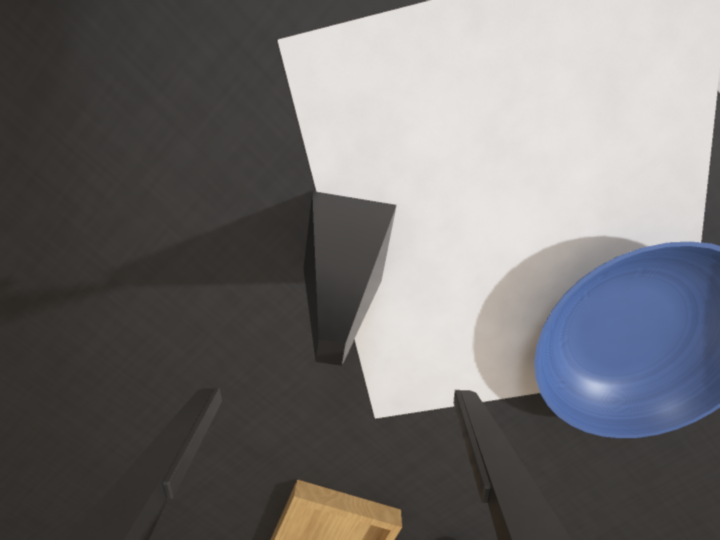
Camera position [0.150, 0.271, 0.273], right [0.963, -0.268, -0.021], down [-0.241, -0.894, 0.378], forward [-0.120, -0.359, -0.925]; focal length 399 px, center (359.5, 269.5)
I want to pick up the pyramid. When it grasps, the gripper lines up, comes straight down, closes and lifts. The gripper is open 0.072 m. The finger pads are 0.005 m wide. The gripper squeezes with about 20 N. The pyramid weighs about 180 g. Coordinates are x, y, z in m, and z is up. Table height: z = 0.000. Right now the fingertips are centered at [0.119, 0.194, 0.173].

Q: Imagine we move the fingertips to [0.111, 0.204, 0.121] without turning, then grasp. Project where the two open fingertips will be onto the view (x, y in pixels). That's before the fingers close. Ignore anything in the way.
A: [236, 297] and [406, 297]

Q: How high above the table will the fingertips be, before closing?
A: 0.121 m

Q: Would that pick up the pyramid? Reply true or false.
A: false
